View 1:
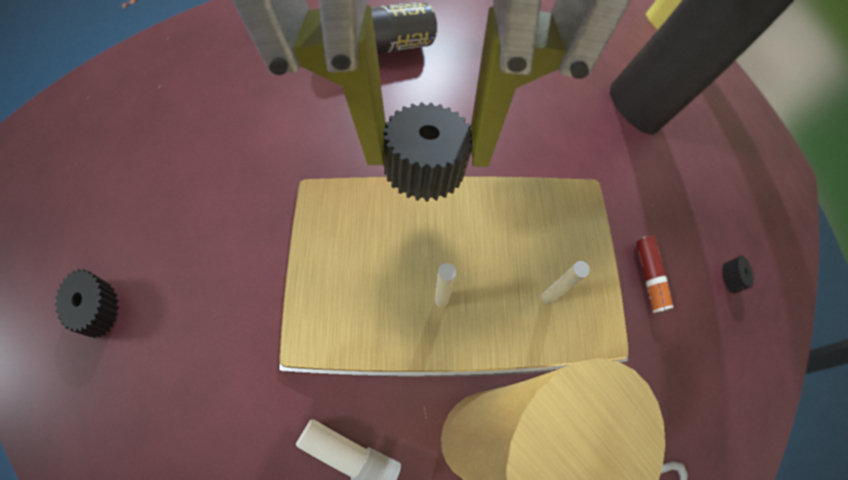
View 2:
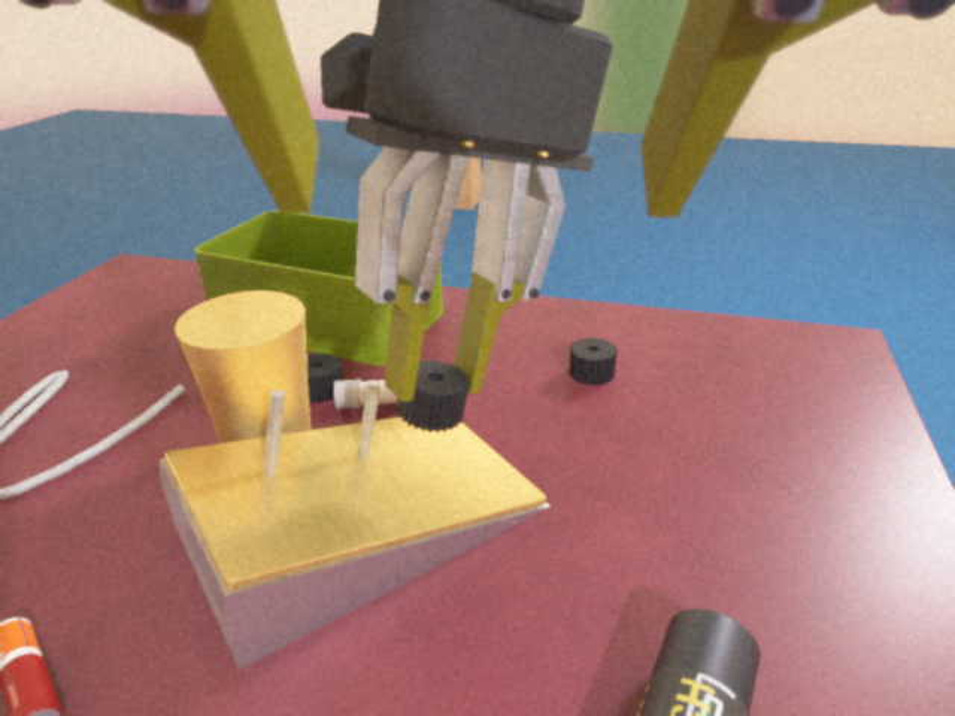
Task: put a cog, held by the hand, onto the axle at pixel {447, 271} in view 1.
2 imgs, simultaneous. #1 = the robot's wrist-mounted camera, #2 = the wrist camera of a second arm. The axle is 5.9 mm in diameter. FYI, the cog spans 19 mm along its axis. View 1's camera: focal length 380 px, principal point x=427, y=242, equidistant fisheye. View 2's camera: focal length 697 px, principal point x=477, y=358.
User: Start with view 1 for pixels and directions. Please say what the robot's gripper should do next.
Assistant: Tilt the cog's back end 5° left and 5° closer to the camera, pivoting on its leading end. Move the cog 10 mm right and 37 mm closer to the camera. Then slide it straight on.
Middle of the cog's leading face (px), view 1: x=424, y=167
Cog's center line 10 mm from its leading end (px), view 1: x=426, y=149
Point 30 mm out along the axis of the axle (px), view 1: x=453, y=234
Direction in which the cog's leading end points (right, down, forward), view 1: [-0.10, 0.46, 0.89]
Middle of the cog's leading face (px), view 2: x=430, y=412
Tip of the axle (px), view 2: x=374, y=382
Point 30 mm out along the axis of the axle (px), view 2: x=383, y=323
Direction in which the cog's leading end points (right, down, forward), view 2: [-0.17, 0.86, 0.49]
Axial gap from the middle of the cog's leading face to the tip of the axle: 3 mm
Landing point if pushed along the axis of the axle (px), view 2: x=428, y=419
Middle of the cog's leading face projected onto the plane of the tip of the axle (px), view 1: x=424, y=172
